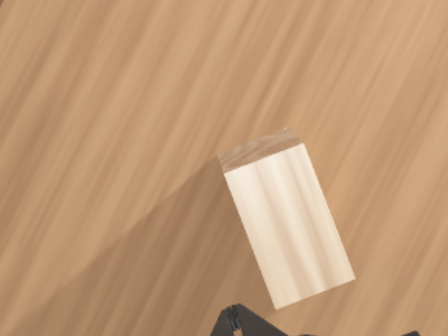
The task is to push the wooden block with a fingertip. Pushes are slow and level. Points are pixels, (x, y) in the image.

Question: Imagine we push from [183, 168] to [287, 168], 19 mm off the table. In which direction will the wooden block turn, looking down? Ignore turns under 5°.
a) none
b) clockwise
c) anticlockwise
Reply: b
